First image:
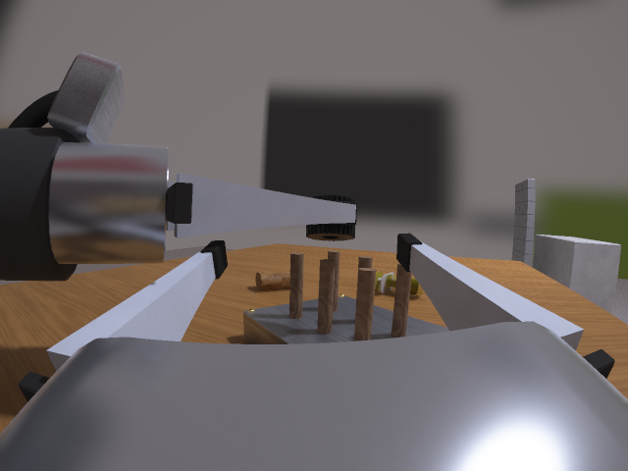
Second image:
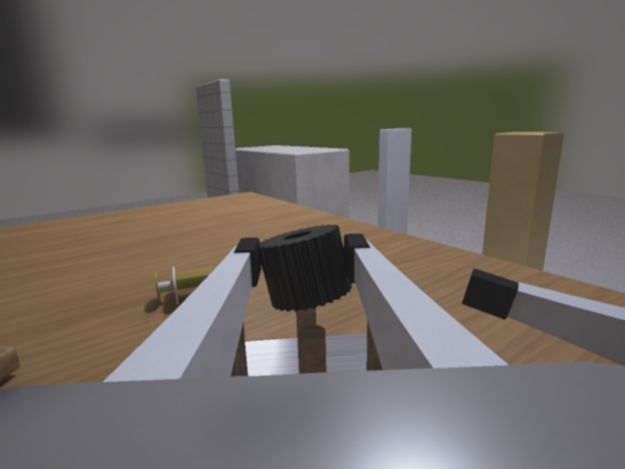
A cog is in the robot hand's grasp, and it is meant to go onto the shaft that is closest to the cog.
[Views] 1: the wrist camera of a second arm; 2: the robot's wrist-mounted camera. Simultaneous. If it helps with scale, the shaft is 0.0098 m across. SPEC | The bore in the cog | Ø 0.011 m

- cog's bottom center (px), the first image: x=330, y=237
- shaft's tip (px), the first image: x=327, y=260
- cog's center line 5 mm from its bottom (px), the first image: x=330, y=229
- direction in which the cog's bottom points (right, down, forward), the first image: [-0.04, 0.99, -0.16]
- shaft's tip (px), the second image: x=313, y=331
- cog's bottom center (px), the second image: x=311, y=294
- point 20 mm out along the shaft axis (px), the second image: x=311, y=283
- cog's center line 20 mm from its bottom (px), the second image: x=299, y=244
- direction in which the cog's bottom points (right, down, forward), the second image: [0.23, 0.96, 0.15]
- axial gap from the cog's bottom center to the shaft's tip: 14.8 mm
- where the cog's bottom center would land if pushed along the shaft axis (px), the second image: x=313, y=329
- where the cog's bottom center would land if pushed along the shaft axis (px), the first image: x=329, y=260

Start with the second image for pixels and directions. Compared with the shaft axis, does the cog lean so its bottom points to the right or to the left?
right

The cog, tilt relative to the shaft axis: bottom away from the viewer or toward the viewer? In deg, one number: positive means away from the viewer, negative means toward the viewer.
-7

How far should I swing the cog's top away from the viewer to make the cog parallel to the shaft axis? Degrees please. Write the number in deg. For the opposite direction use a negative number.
-7
